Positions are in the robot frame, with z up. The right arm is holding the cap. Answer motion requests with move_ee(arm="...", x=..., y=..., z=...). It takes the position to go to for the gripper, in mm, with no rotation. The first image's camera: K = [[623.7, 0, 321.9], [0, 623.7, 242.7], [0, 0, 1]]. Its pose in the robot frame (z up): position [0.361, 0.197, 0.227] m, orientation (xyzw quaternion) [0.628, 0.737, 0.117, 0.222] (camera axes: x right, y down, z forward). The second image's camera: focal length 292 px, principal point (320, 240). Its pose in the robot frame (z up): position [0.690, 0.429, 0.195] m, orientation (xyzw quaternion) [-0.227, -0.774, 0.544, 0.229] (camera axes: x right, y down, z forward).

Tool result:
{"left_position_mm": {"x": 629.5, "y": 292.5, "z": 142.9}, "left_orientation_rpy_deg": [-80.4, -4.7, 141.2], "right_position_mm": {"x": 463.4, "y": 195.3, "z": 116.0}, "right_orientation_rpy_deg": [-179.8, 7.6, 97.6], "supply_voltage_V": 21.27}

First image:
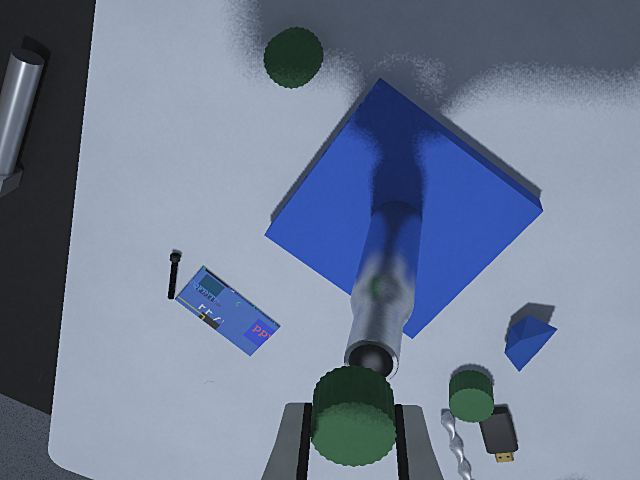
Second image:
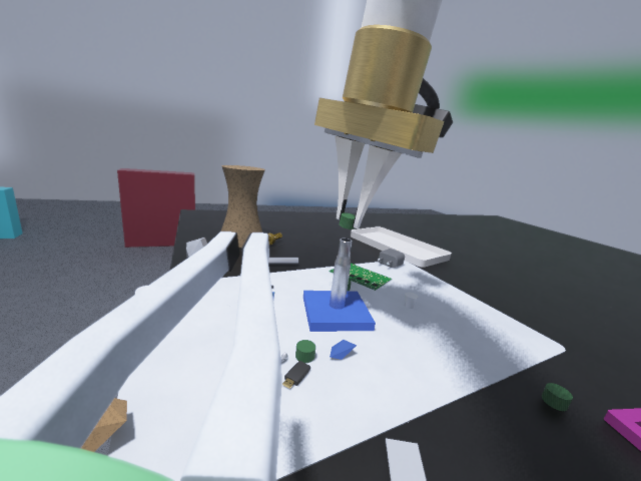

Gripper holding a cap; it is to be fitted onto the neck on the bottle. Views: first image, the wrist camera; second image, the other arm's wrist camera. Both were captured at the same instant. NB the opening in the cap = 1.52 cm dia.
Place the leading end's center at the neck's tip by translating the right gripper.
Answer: move_ee(arm="right", x=464.7, y=198.0, z=100.1)

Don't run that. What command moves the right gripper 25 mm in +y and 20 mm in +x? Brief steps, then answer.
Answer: Now at {"x": 463.4, "y": 195.3, "z": 116.0}
Move by {"x": 20.0, "y": 25.0, "z": 0.0}
x: 463.4 + 20.0 = 483.4
y: 195.3 + 25.0 = 220.3
z: 116.0 + 0.0 = 116.0
Answer: move_ee(arm="right", x=483.4, y=220.3, z=116.0)
